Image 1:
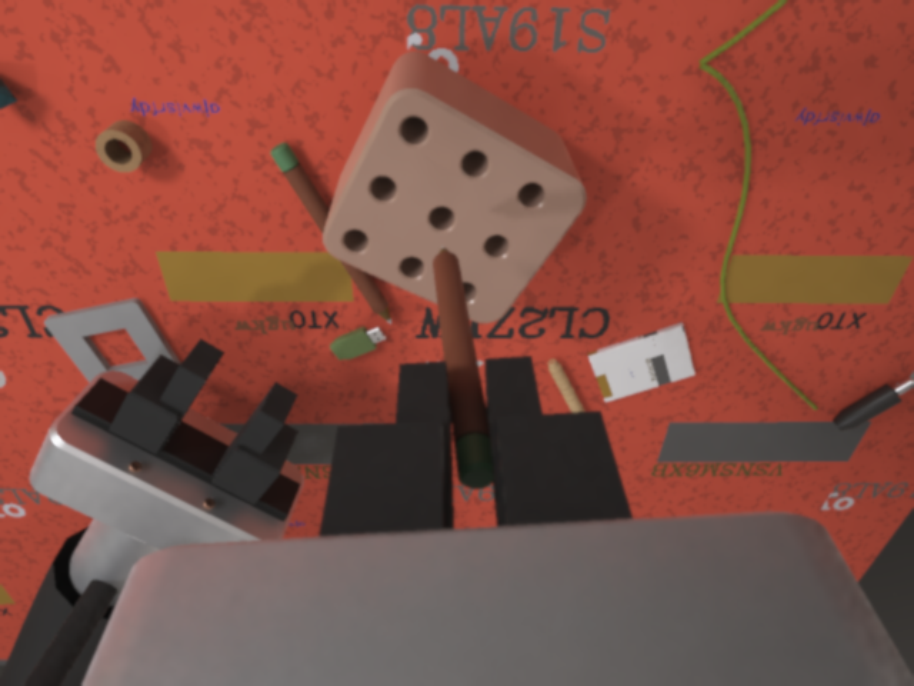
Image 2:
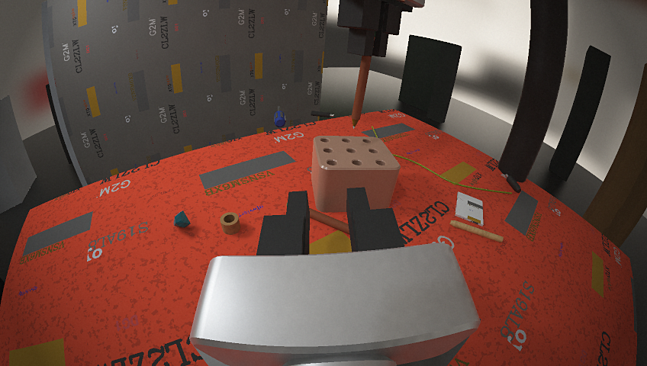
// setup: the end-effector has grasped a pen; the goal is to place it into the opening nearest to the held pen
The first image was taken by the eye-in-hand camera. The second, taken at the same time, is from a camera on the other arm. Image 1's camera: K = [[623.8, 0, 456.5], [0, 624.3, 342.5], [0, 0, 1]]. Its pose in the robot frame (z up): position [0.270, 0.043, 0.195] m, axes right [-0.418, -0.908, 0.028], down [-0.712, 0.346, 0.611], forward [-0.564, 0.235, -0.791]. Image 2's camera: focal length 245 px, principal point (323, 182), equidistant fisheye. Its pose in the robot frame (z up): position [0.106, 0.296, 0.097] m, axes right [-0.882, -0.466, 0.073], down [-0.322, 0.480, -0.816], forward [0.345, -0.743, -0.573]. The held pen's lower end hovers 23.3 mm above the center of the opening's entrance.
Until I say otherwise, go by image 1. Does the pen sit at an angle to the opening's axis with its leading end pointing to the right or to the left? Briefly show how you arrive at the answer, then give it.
Leading end at (443, 247)
50 mm back along its center line: (457, 337)
If it were straight, that would be at (445, 337)
The difference has a component of 11.8 px to the right
At about 3.67 px/mm, that's 11.8 / 3.67 = 3.2 mm
Its rear end leans asin(3.2 / 50) = 4° that way, so its leading end points to the left
Final answer: Left
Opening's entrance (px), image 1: (442, 219)
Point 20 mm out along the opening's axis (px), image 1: (442, 246)
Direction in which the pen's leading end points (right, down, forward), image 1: [-0.09, -0.61, 0.79]
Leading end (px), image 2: (353, 128)
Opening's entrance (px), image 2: (351, 150)
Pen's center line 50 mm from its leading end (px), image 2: (362, 78)
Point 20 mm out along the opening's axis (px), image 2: (354, 132)
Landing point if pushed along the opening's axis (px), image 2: (350, 149)
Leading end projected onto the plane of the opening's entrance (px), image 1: (442, 216)
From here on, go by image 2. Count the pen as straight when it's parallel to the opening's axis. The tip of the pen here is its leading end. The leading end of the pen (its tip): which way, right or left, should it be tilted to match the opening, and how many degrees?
Right, 3°
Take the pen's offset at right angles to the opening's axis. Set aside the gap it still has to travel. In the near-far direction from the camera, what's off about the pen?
It's too far from the camera.
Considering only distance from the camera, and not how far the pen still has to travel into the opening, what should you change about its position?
Move it closer to the camera
